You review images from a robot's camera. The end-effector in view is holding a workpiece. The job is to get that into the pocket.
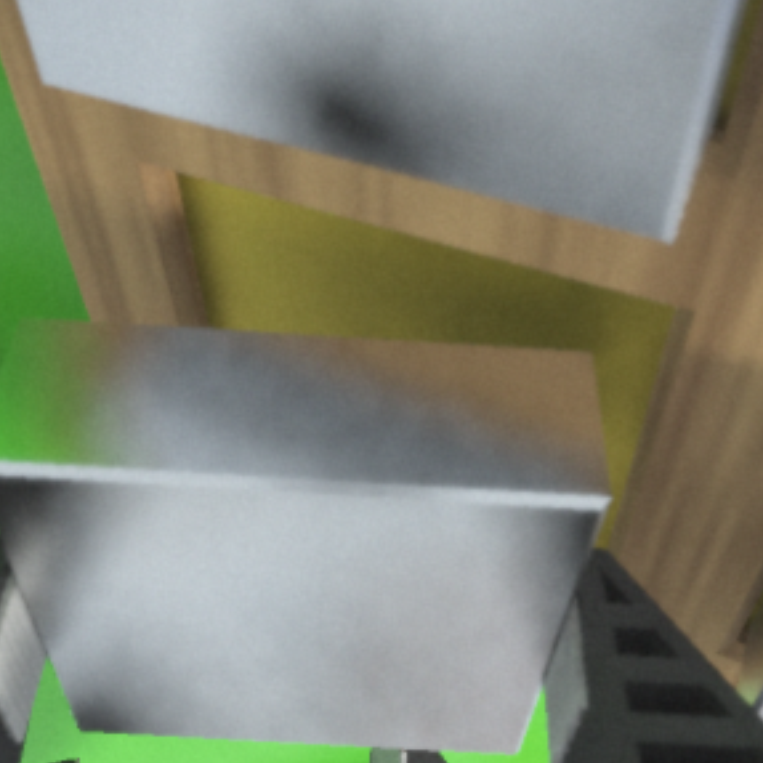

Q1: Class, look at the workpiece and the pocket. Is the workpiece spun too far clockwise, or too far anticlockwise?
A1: clockwise
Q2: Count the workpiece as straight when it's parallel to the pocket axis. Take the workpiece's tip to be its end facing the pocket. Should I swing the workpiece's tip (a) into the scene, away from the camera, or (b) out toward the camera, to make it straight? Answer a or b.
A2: b
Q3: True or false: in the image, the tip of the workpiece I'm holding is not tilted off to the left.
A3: False
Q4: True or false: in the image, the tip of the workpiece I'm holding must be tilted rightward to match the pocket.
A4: True
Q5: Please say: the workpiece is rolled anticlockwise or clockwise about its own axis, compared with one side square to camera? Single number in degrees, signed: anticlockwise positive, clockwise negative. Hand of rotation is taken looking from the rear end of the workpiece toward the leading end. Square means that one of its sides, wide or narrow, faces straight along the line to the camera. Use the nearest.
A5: 4
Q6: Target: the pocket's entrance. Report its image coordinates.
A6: (397, 414)
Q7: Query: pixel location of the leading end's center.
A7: (310, 493)
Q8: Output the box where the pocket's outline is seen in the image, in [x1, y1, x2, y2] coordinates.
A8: [155, 178, 672, 602]
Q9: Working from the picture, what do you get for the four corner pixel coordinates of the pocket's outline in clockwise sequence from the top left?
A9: (155, 178), (672, 319), (591, 602), (225, 473)
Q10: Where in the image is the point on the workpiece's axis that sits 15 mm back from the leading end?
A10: (298, 600)
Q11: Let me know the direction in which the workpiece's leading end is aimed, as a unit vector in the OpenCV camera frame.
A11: [0.03, -0.73, 0.69]
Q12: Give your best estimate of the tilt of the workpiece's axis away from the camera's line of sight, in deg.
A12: 55°
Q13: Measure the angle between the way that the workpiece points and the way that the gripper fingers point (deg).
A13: 0°
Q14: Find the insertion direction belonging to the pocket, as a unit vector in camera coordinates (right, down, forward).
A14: [0.38, -0.69, 0.61]
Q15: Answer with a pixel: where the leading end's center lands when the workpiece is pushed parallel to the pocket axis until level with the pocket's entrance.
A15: (360, 401)
